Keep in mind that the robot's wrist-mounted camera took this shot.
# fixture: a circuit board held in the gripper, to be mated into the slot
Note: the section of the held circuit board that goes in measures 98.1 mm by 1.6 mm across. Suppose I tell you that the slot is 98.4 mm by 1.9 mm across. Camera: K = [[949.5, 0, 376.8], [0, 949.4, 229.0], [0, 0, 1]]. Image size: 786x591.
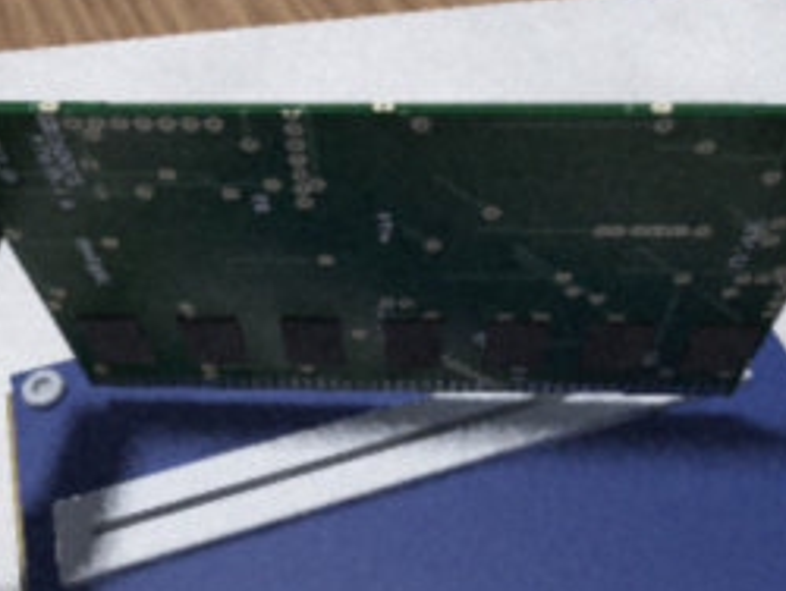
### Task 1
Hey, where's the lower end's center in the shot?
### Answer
(407, 387)
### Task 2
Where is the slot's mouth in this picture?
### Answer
(417, 435)
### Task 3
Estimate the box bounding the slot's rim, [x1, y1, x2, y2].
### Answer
[107, 350, 694, 532]
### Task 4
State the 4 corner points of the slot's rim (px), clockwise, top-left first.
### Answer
(107, 520), (688, 350), (694, 359), (109, 532)
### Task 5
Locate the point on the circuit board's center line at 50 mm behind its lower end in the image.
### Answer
(405, 182)
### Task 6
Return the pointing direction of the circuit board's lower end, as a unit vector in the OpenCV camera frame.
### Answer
[0.03, 0.59, 0.80]
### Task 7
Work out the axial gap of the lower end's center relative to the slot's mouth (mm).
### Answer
3.6 mm
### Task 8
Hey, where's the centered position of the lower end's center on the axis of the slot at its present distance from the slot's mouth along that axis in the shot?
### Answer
(417, 425)
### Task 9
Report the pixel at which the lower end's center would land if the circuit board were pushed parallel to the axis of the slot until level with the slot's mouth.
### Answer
(406, 399)
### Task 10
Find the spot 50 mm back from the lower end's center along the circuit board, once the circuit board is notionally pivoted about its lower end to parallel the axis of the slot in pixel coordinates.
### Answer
(413, 170)
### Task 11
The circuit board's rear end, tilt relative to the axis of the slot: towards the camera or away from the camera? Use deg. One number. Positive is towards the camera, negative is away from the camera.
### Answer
2
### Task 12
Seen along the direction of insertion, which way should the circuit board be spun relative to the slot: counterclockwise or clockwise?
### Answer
It should be spun counterclockwise.
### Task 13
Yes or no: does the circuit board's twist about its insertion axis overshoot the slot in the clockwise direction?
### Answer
Yes
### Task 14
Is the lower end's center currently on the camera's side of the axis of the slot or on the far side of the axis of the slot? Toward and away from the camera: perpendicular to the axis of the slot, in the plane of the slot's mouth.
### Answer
Far side
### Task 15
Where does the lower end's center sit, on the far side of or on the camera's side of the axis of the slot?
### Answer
Far side
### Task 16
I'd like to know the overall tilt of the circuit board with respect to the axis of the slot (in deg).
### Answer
2 deg
